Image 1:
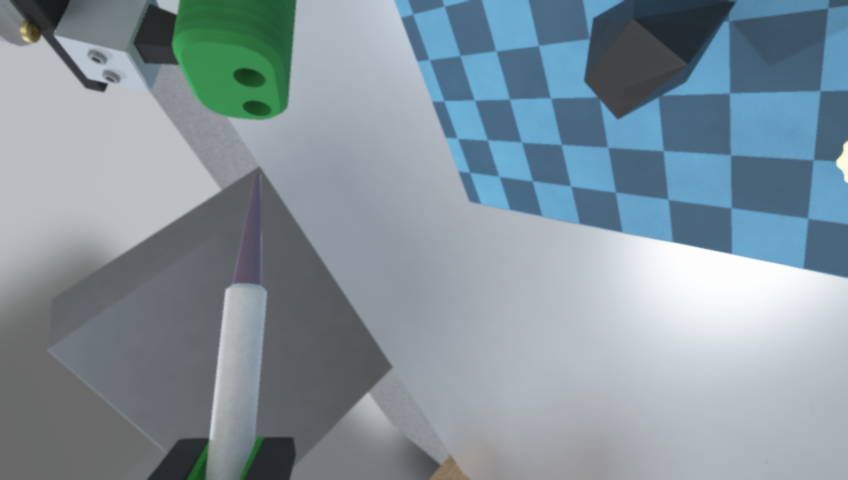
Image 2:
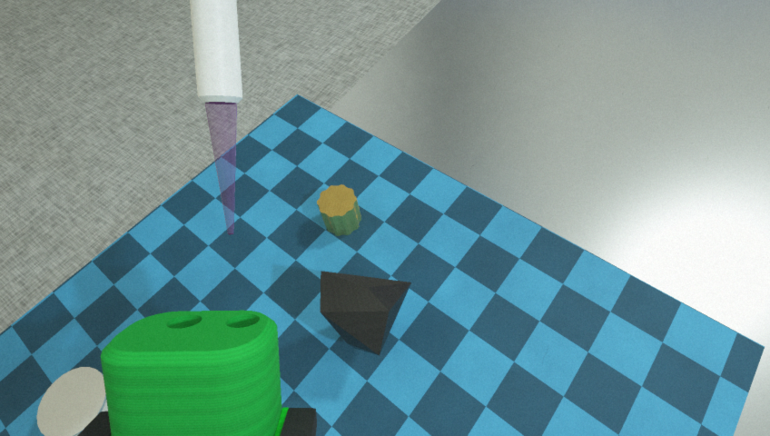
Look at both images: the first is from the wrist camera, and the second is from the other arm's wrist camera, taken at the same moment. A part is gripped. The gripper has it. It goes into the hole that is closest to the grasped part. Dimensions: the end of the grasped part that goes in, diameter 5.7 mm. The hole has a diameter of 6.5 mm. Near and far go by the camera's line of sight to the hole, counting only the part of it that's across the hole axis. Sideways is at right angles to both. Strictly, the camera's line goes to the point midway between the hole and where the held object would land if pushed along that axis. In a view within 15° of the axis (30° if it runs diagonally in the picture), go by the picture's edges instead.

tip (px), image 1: [258, 174]
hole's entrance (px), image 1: [257, 108]
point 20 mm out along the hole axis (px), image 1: [249, 187]
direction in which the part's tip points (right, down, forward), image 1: [-0.01, -0.96, 0.29]
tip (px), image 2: [230, 233]
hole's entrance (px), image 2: [242, 320]
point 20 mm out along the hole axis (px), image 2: [235, 222]
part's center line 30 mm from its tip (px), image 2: [218, 74]
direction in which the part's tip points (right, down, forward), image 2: [0.01, 0.98, 0.18]
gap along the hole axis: 17 mm
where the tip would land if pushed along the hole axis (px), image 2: [237, 316]
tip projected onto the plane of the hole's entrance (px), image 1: [264, 105]
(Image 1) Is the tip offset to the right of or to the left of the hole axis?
right
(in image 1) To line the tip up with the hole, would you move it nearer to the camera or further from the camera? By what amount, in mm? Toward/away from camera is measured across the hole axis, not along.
further, 2 mm
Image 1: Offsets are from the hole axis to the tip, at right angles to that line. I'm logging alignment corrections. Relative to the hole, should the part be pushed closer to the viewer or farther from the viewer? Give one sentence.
It should be pushed farther from the viewer.
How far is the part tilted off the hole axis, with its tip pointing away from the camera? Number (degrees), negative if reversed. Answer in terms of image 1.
0.0
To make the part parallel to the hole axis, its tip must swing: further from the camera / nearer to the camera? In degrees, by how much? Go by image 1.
0.0 deg
